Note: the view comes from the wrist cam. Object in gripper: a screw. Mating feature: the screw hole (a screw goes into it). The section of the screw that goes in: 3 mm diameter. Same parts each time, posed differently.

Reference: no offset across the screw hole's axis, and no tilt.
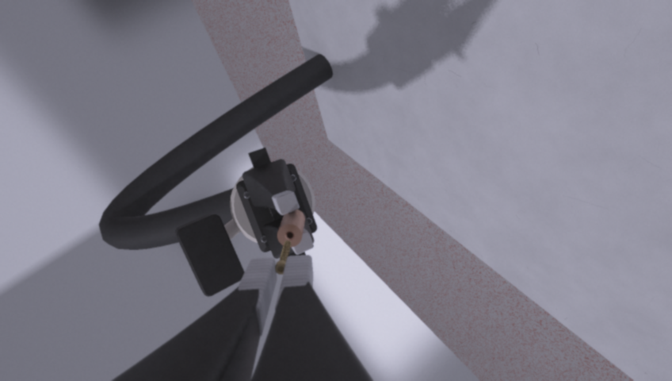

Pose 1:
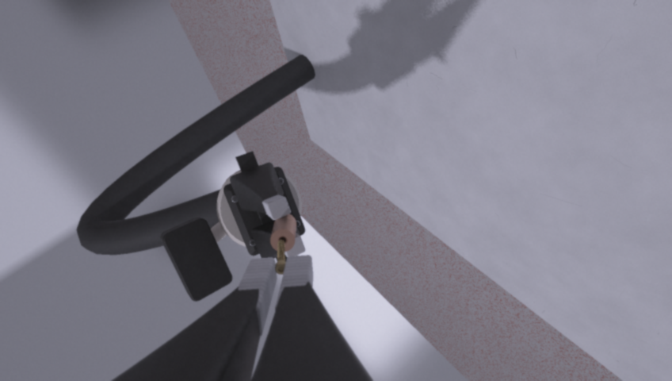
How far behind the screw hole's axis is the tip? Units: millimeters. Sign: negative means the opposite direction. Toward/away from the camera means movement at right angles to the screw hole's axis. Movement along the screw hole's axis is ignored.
-3.0
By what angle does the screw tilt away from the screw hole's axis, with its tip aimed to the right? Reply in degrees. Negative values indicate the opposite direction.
-4
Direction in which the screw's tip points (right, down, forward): [-0.15, -0.25, 0.96]
